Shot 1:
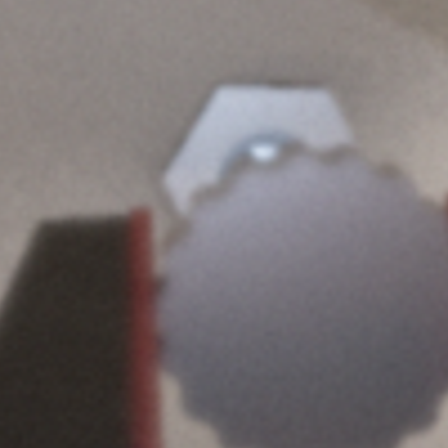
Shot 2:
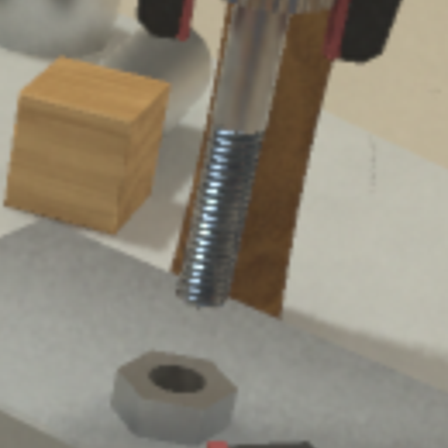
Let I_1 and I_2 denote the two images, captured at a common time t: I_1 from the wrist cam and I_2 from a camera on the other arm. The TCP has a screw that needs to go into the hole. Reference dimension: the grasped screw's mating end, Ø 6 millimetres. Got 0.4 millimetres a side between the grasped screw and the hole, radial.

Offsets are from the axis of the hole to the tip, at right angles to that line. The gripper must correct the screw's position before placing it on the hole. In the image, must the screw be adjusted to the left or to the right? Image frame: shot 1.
To the right

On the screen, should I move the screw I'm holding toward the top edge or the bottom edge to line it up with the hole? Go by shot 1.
bottom

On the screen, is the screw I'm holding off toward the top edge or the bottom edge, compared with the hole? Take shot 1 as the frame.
top
